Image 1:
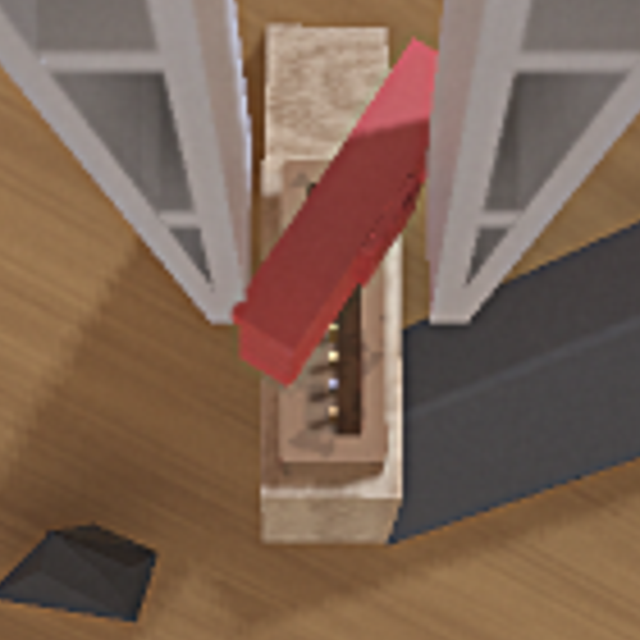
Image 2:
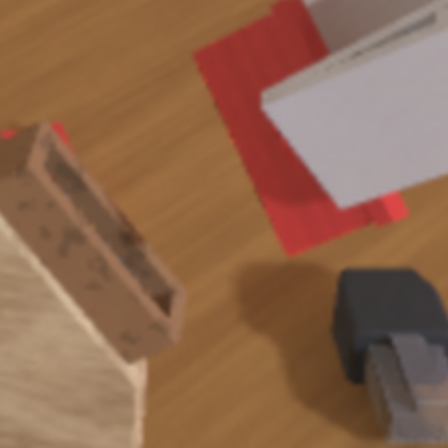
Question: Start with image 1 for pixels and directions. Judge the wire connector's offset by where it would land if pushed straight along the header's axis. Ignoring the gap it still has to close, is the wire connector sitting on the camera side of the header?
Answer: Yes
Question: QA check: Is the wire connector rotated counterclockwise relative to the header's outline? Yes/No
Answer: No
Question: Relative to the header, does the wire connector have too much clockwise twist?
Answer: Yes.
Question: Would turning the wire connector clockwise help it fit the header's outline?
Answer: No.
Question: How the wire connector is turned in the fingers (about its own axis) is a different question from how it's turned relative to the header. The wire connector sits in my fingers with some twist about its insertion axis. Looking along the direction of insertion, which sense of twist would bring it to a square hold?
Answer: Counterclockwise
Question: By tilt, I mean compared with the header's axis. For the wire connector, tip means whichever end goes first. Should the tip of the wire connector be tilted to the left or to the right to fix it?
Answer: The tip should be tilted to the right.
